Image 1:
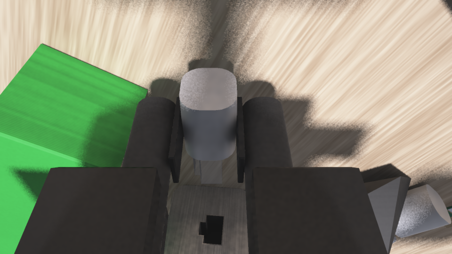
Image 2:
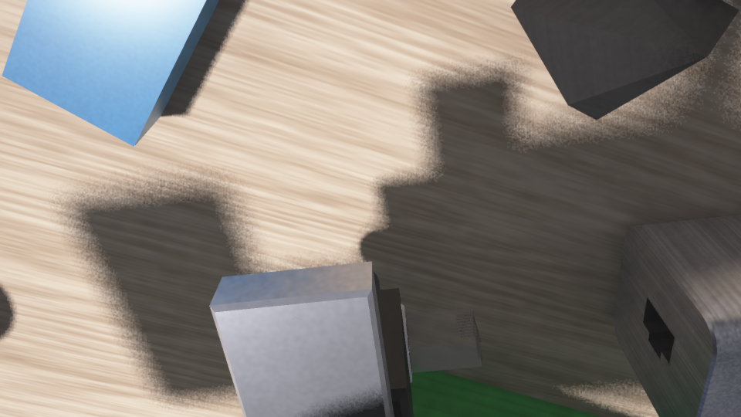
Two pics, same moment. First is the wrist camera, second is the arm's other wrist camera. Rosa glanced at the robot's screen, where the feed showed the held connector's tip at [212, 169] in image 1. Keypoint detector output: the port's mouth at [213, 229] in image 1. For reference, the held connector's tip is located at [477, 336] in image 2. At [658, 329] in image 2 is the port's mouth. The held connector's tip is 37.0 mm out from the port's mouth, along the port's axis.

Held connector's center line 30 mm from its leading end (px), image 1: [209, 101]
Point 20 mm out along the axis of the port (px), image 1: [212, 204]
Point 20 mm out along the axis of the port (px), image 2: [560, 338]
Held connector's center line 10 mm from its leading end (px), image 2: [431, 340]
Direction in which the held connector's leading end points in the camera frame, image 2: [0.99, -0.11, -0.06]
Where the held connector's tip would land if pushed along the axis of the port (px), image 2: [651, 319]
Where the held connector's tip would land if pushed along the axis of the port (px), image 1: [214, 222]
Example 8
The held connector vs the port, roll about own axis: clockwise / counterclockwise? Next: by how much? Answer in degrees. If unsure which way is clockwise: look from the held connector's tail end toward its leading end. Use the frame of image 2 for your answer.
Counterclockwise, 5°
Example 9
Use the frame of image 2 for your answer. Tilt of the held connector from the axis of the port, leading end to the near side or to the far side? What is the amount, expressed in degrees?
0°
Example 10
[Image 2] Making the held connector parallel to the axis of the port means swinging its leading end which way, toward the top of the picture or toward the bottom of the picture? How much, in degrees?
0°
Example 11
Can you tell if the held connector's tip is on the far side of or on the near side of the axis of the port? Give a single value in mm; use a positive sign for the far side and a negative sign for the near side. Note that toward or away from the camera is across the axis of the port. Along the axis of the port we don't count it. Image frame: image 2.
2.2
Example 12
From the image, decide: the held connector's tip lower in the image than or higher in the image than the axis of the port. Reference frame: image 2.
Higher
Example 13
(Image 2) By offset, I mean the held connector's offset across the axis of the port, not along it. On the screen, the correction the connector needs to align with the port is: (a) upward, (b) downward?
(b) downward
